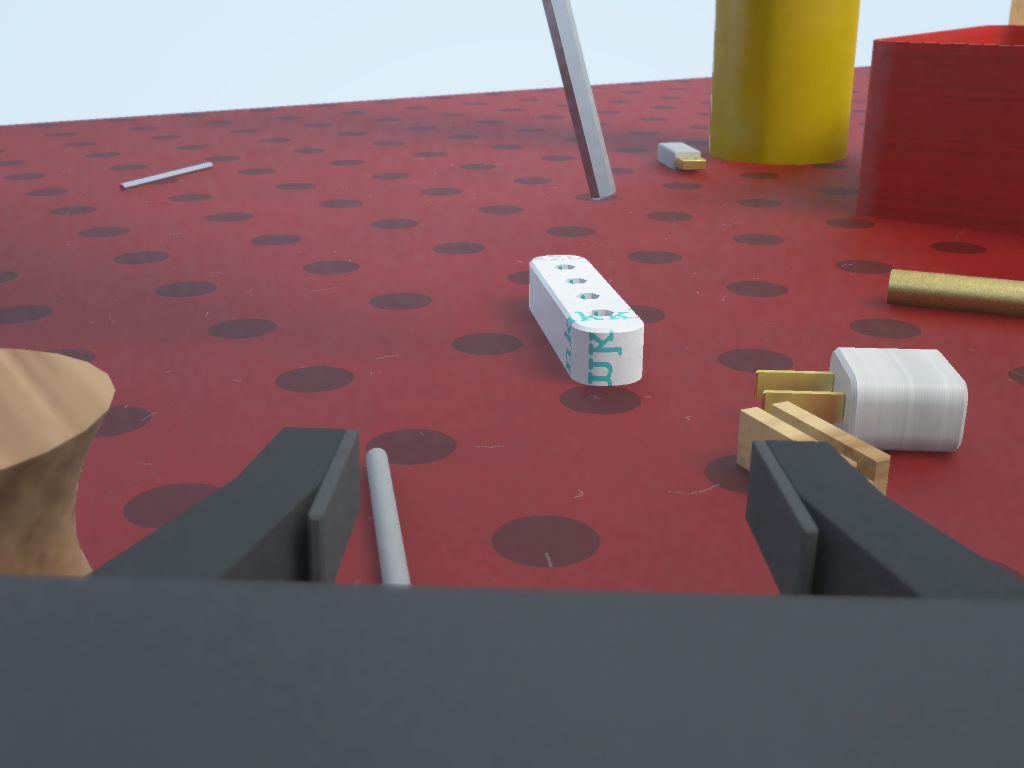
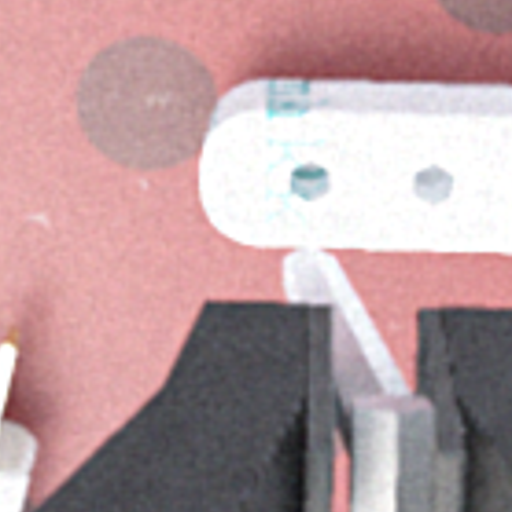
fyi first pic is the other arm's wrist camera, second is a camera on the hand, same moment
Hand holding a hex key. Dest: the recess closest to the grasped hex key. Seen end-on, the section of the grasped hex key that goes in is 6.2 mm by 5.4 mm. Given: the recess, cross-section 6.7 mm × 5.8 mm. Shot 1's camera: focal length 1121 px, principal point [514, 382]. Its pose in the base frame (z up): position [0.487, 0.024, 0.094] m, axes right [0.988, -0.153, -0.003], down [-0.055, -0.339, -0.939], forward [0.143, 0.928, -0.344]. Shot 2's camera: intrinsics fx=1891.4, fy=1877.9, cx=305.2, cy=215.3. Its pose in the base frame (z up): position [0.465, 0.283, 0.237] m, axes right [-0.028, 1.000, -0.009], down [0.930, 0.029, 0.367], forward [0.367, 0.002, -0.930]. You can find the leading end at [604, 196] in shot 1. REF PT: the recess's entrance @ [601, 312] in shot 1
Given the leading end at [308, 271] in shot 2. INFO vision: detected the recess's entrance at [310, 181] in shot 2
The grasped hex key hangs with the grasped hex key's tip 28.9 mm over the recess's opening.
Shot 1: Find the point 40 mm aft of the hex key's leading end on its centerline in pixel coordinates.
[562, 26]
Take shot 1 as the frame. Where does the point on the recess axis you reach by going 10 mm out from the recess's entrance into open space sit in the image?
[602, 273]
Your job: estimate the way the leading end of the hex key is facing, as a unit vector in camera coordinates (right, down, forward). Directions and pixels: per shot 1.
[0.26, 0.92, 0.30]
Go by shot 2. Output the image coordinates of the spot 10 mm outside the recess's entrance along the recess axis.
[309, 210]
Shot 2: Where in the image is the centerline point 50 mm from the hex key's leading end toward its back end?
[349, 359]
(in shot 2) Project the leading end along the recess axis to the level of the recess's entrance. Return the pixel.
[310, 181]
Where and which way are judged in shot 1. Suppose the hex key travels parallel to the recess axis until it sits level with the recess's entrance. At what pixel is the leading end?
[601, 312]
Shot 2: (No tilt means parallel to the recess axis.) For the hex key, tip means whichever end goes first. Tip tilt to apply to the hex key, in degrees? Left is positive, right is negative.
-4°
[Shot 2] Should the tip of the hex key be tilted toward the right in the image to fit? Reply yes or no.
yes
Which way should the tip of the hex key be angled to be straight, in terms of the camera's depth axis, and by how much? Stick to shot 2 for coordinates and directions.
Toward the camera, 15°
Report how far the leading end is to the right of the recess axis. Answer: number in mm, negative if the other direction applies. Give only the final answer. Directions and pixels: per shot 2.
0.0
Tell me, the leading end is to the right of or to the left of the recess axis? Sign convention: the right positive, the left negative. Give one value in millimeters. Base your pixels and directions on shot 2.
0.0
